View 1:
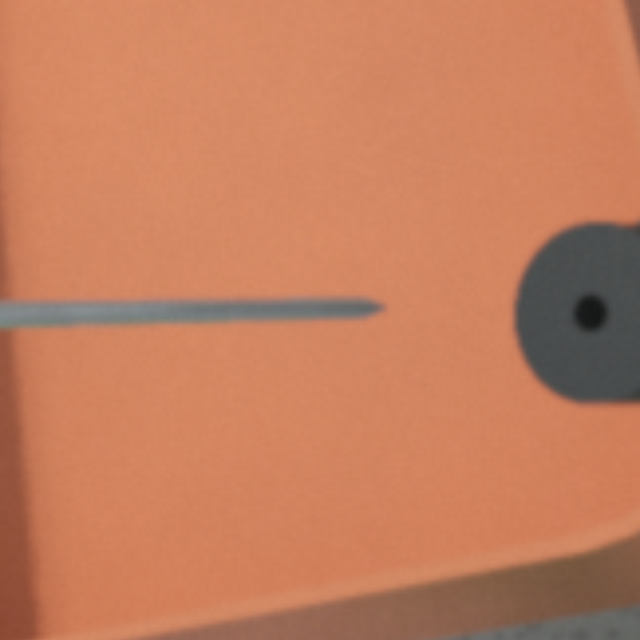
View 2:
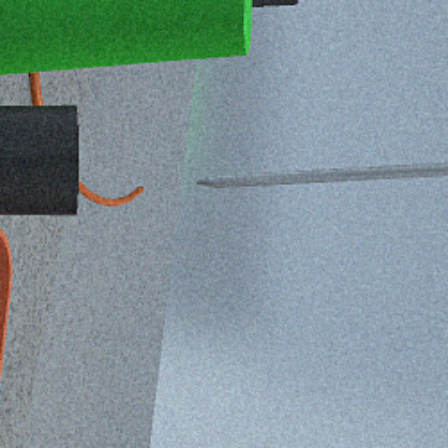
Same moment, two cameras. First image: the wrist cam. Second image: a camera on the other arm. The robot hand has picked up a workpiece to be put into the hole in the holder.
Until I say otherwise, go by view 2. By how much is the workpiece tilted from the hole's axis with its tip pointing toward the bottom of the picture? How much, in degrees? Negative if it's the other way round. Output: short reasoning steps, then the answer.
Tip at [195, 182]
30 mm back along its center line: [395, 172]
If it were straight, that would be at [394, 183]
The difference has a component of 11.1 px toward the top of the picture
At about 6.46 px/mm, that's 11.1 / 6.46 = 1.7 mm
Its tail end leans asin(1.7 / 30) = 3° that way, so its tip points toward the bottom of the picture
So: 3
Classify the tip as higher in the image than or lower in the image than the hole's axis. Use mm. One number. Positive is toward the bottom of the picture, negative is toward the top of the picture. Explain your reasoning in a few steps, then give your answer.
Tip at [195, 182], hole at [75, 160]
Gap along the axis ≈ 19.2 mm
Pushed straight in, it lands at [73, 182]
Its miss has a component of 22.0 px toward the bottom of the picture
Scale that way ≈ 6.29 px/mm
Offset = 22.0 / 6.29 = 3.5 mm
So: 3.5
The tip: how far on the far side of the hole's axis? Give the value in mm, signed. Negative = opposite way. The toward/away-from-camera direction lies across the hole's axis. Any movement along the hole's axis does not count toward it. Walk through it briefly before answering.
View 2: tip at [195, 182], hole at [75, 160]
View 1: tip at [386, 307], hole at [590, 313]
Let g be the gap along the axis, d the offset away from view 2's camera, and s the offset downward in view 2
s ≈ 3.5 mm
In view 2 it looks 18.8 mm out along the axis: 1.0 g - 0.06 d = 18.8
In view 1 it looks 16.9 mm out along the axis: 0.6 g + 0.67 d + 0.44 s = 16.9
Solving: g = 19.1 mm, d = 5.8 mm
So: 5.8
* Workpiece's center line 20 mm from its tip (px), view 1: [223, 310]
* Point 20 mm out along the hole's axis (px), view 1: [439, 306]
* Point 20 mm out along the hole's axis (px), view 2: [209, 160]
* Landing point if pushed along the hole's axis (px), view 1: [528, 313]
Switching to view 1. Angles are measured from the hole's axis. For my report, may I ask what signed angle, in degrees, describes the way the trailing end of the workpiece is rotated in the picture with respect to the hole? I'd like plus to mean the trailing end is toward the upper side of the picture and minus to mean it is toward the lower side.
-2°
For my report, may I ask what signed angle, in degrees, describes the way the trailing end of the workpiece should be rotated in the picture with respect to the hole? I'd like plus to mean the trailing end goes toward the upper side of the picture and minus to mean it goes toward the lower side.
+2°
